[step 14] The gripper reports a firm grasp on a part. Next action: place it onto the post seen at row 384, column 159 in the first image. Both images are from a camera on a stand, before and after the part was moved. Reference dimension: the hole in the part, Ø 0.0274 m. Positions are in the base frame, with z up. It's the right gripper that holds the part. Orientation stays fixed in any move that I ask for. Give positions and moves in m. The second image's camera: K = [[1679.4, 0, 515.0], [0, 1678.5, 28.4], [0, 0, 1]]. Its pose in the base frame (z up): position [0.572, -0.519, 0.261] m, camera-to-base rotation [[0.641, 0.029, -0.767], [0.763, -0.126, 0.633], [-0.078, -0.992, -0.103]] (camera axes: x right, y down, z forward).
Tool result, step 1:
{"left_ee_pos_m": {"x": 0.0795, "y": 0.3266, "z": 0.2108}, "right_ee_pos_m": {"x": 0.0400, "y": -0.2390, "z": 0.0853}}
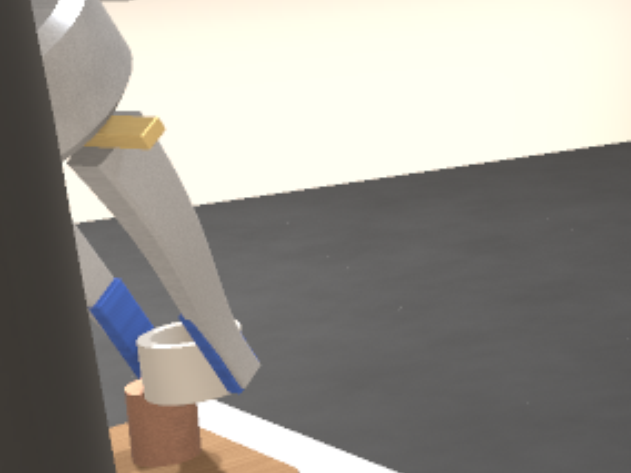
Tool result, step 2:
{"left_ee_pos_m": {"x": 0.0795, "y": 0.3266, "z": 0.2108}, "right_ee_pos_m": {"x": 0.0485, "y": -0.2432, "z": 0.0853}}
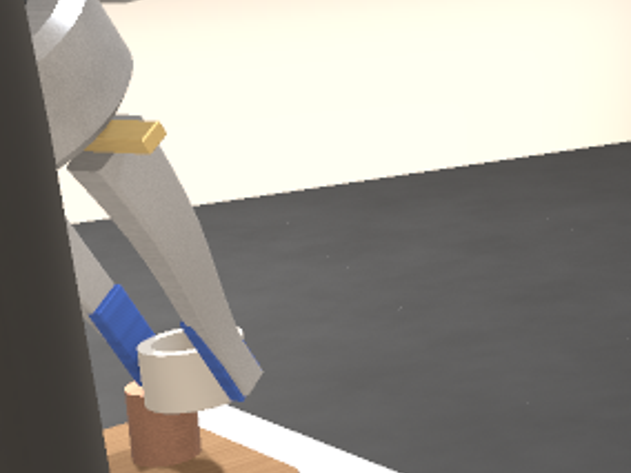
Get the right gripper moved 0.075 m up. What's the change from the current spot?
{"x": 0.0000, "y": 0.0000, "z": 0.0750}
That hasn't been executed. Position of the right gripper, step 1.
{"x": 0.0400, "y": -0.2390, "z": 0.0853}
